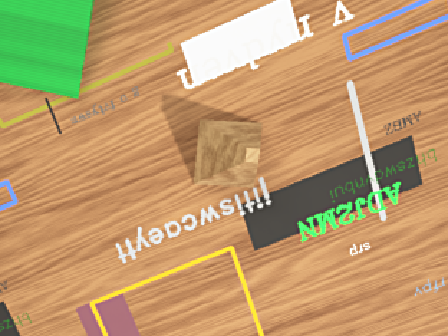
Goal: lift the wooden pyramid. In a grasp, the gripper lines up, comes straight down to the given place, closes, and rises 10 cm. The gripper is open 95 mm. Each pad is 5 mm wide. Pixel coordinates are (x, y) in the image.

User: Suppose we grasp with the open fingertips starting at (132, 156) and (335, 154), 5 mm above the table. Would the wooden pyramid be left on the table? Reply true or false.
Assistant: false
